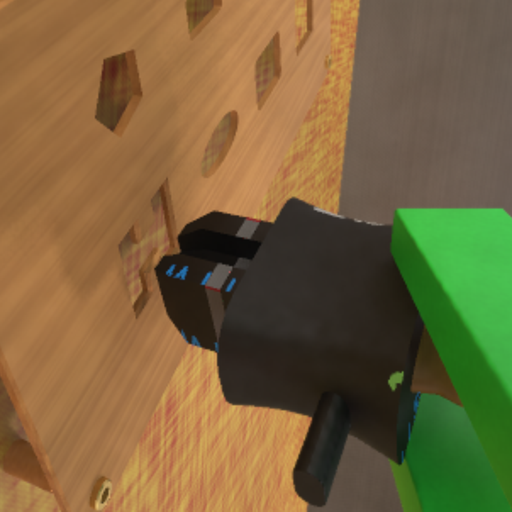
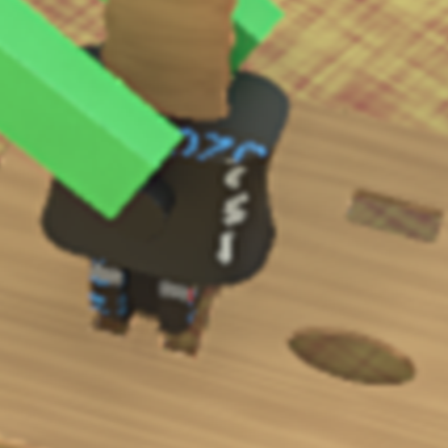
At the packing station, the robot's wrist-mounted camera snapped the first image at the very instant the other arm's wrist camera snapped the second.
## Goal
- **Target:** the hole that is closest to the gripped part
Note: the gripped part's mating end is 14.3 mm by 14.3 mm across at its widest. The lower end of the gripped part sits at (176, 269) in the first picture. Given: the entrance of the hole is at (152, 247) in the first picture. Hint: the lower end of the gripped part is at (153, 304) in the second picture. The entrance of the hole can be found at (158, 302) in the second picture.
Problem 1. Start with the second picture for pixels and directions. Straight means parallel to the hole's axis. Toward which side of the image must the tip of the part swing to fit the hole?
Left
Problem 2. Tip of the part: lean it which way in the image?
Left
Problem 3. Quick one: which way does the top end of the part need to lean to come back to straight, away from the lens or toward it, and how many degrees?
Toward the lens, 4°
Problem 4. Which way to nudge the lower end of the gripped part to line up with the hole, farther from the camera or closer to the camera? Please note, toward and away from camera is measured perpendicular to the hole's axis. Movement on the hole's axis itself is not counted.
farther
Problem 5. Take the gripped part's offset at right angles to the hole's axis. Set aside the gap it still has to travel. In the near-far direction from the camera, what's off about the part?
It's too near the camera.
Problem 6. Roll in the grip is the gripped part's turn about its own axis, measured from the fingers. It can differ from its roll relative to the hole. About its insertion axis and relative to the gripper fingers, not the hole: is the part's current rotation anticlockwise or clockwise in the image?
anticlockwise
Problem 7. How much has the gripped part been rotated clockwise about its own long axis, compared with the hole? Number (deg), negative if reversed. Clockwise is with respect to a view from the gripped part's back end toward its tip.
0
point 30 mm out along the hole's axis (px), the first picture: (343, 294)
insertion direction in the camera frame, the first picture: [-0.91, -0.13, 0.39]
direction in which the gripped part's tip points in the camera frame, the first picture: [-0.88, -0.11, 0.47]
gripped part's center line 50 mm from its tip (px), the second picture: (168, 21)
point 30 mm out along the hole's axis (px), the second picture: (175, 157)
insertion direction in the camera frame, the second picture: [0.00, 0.63, 0.78]
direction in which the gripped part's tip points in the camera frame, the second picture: [0.03, 0.69, 0.72]
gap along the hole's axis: 4 mm
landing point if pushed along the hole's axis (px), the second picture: (151, 320)
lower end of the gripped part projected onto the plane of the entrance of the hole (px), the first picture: (155, 263)
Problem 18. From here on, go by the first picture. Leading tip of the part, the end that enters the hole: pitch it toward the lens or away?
Toward the lens
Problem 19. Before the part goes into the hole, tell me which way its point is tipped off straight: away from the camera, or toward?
Away
